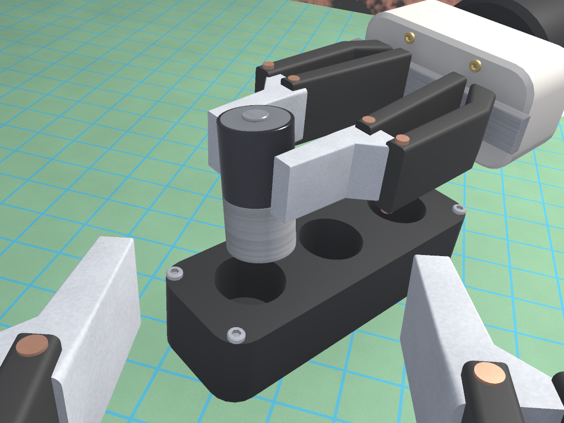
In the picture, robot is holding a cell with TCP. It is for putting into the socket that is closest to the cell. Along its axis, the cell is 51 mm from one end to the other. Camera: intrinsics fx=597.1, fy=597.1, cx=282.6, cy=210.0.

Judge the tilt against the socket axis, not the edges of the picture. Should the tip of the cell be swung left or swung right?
It should be swung left.

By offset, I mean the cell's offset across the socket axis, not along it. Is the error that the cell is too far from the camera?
Yes

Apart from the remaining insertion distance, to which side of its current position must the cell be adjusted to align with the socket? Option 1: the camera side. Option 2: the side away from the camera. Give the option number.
1

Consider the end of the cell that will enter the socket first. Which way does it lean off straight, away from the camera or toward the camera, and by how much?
Toward the camera, 6°

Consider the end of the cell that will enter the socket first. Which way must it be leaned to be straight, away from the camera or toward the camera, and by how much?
Away from the camera, 6°

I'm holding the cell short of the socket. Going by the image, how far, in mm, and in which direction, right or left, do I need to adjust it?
2.8 mm, left

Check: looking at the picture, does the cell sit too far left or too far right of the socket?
Too far right
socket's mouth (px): (250, 278)
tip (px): (261, 244)
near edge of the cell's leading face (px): (258, 264)
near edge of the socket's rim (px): (247, 304)
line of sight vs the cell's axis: 57 degrees
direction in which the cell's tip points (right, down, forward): [0.02, 0.87, 0.49]
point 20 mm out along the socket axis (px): (254, 238)

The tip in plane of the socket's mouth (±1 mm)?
no
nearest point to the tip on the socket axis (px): (253, 246)
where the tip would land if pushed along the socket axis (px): (257, 276)
